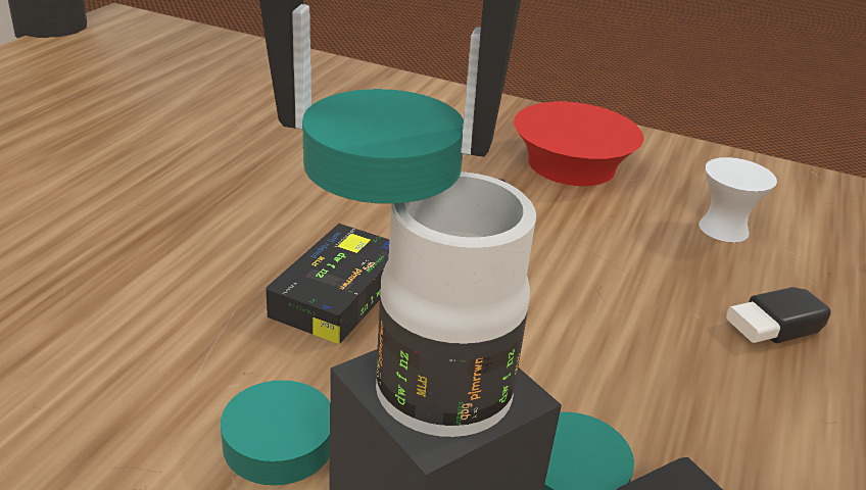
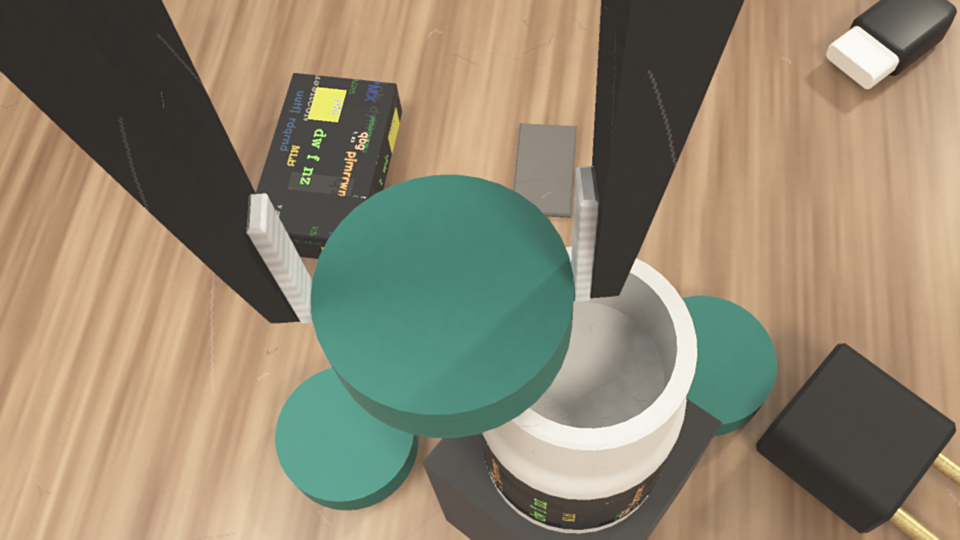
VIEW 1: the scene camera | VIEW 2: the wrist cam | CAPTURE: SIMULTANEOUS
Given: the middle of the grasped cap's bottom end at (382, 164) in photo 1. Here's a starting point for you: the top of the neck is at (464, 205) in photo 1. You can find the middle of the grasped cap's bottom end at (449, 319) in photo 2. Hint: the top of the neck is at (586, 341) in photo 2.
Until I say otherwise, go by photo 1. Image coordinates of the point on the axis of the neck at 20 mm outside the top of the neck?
(472, 128)

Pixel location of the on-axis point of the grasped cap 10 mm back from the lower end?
(384, 126)

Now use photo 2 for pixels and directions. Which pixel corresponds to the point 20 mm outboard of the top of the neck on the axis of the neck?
(593, 286)

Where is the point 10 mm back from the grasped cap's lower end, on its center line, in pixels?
(442, 291)

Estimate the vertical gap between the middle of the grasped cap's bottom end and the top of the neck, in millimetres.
5.3

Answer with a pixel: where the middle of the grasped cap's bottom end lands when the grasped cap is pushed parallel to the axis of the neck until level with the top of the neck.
(451, 332)

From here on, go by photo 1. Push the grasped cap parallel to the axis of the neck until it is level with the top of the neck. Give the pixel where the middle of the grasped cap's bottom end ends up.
(382, 184)

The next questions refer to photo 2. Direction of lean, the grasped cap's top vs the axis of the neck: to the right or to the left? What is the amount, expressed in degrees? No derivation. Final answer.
1° left

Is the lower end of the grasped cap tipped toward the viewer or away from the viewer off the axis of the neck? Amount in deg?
0°

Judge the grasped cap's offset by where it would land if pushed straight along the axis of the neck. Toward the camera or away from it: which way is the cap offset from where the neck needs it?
Away

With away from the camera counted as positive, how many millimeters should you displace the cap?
-2.4 mm

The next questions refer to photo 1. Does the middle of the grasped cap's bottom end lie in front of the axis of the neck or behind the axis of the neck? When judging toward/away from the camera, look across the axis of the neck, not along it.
Behind

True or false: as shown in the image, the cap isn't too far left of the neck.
False
